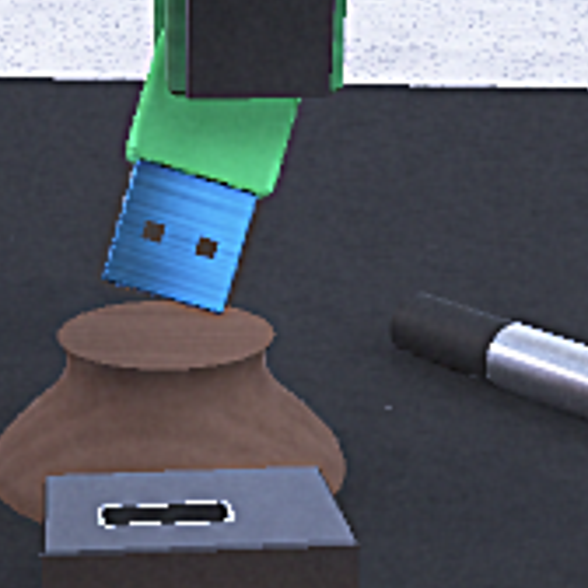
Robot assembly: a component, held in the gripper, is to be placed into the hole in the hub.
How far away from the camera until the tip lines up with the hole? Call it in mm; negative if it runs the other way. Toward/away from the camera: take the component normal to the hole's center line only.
-1
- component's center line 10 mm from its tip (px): x=190, y=197
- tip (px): x=161, y=297
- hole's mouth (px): x=165, y=514
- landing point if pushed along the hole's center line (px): x=164, y=510
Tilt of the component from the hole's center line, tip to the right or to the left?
left
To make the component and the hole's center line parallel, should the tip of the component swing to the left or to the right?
right
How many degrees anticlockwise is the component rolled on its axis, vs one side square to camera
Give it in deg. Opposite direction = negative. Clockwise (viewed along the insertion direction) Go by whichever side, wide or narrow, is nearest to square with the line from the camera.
5
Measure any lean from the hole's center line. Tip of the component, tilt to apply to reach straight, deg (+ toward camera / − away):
-13°
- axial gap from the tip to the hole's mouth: 22 mm
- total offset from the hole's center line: 1 mm
